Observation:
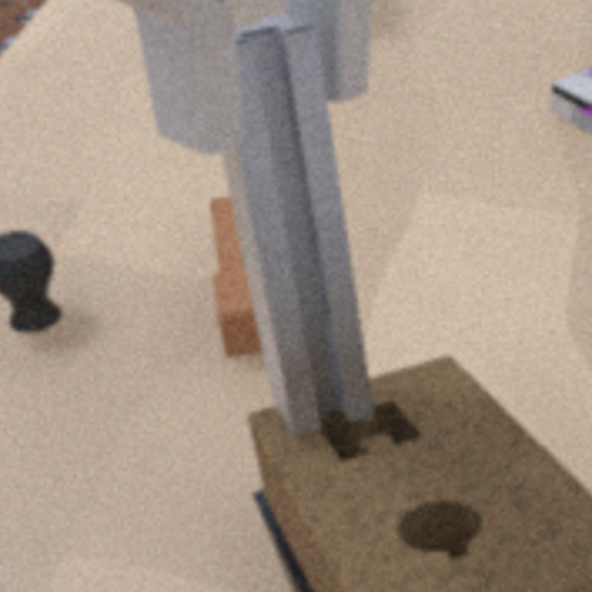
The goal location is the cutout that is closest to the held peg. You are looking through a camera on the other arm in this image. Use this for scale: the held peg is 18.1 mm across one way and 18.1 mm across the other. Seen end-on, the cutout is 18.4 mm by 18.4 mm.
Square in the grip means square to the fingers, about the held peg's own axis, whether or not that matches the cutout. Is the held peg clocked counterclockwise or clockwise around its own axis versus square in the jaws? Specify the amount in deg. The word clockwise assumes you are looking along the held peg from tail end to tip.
clockwise, 28°
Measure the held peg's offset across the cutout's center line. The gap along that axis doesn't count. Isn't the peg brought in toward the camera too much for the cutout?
No
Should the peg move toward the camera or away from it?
toward
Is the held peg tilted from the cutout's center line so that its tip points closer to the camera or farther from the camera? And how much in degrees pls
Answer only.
0°
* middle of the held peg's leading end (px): (322, 409)
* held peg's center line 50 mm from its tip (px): (283, 190)
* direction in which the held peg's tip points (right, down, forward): [0.13, 0.84, 0.52]
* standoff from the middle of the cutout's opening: 2.0 mm
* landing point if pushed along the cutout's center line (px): (324, 416)
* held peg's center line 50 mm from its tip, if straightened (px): (283, 190)
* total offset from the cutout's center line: 12.5 mm
